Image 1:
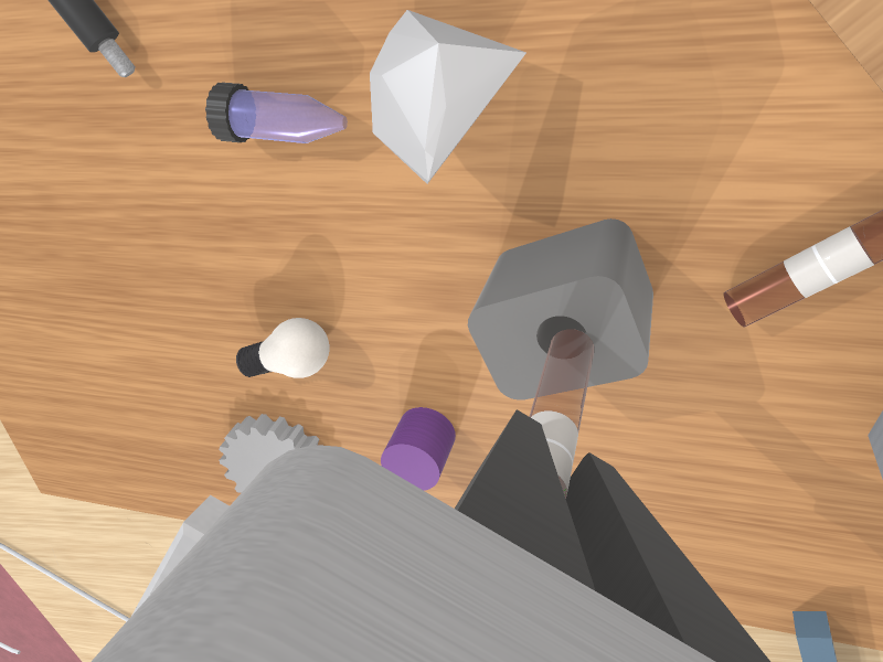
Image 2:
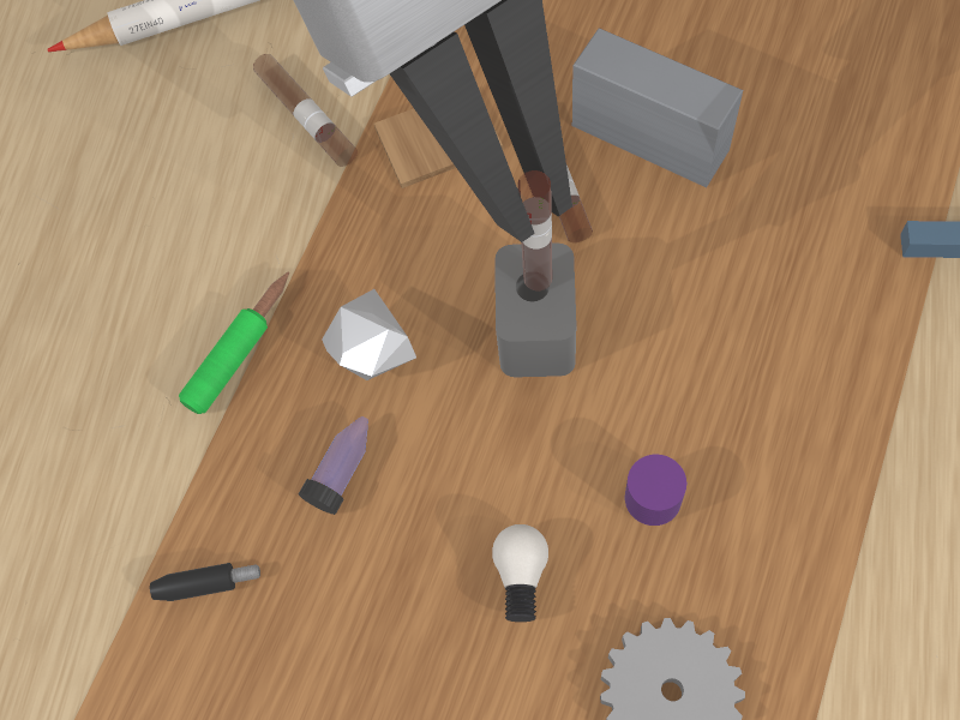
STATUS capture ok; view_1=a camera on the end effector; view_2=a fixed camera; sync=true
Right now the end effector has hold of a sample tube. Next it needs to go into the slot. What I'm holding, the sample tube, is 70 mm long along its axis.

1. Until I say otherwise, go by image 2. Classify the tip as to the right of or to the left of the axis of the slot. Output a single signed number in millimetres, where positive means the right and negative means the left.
2.3
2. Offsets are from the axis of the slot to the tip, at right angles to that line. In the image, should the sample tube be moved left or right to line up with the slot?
Left
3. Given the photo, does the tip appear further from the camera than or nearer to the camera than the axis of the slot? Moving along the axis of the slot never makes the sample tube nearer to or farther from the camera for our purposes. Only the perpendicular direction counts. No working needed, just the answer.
further
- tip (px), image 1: (572, 345)
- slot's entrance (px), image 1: (561, 337)
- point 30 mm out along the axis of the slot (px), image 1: (543, 407)
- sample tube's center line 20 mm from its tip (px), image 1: (561, 391)
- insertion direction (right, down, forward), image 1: [0.29, -0.53, 0.80]
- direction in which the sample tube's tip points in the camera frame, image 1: [0.29, -0.53, 0.80]
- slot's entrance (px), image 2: (532, 286)
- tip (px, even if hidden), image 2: (538, 279)
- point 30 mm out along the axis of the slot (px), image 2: (530, 249)
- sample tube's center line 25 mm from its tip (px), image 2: (536, 248)
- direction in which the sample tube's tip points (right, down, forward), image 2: [0.06, 0.40, 0.91]
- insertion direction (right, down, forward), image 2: [0.06, 0.40, 0.91]
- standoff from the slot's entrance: 1.5 mm
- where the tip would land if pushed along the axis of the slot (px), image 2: (538, 281)
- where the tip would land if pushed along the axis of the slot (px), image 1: (573, 342)
